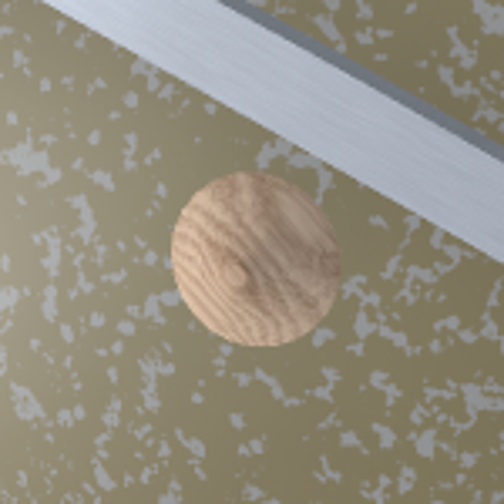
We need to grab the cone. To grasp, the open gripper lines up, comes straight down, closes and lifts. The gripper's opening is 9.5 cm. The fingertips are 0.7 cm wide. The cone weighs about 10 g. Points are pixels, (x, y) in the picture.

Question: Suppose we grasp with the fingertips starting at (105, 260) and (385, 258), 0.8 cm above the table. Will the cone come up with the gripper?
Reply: No.
